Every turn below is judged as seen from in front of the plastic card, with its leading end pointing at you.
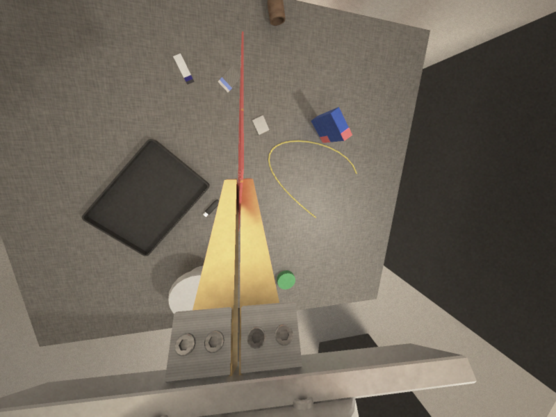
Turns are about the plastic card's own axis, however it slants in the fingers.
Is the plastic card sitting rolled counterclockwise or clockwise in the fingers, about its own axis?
counterclockwise
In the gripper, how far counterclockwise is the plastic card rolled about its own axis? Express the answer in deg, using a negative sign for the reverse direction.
+8.3
